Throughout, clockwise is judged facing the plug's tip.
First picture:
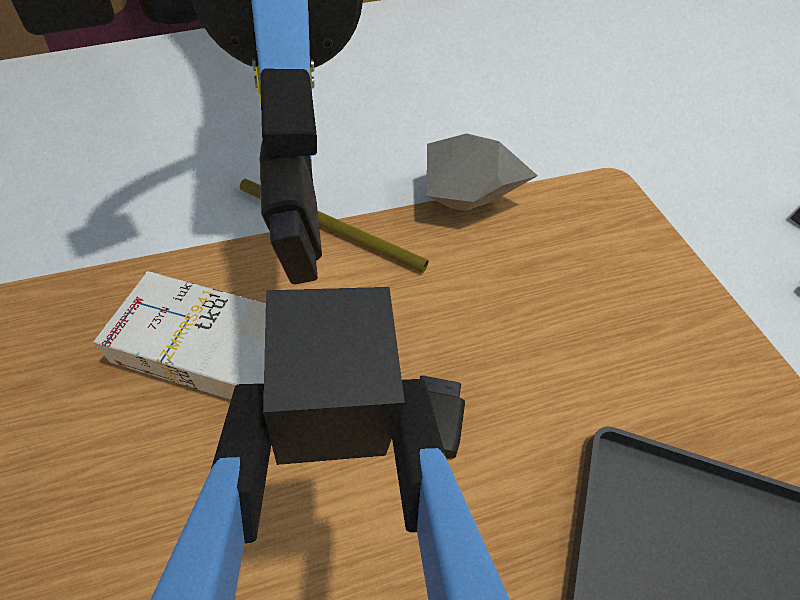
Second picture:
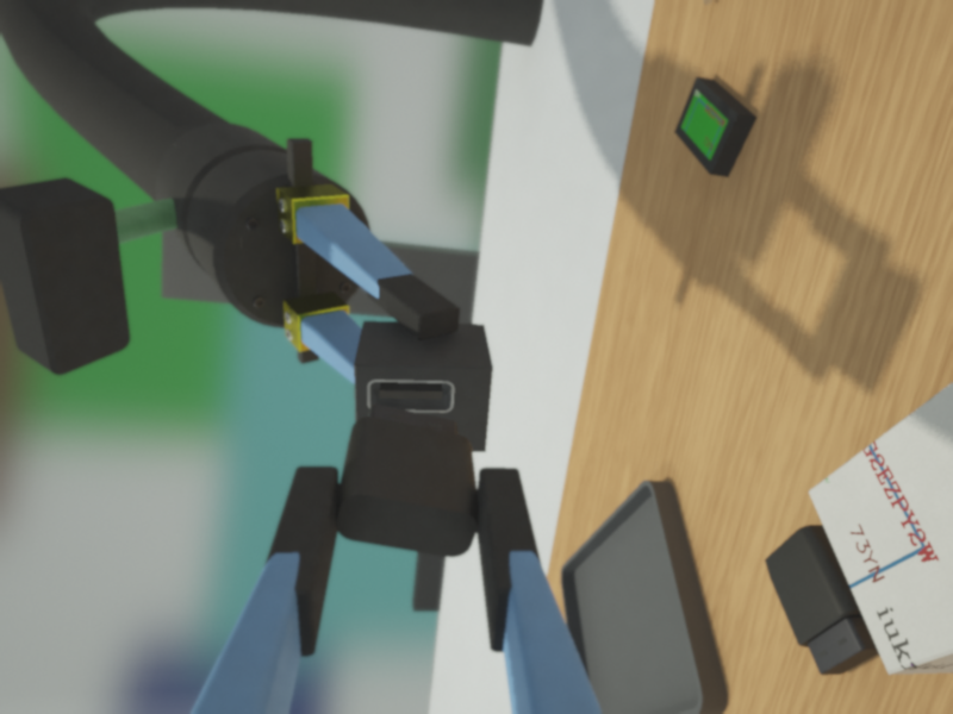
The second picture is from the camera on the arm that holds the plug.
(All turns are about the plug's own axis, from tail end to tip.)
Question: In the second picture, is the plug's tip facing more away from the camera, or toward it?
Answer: Away
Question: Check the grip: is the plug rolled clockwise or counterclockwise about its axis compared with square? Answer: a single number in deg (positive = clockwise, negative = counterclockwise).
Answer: -13
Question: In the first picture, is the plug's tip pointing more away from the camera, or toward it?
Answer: Toward
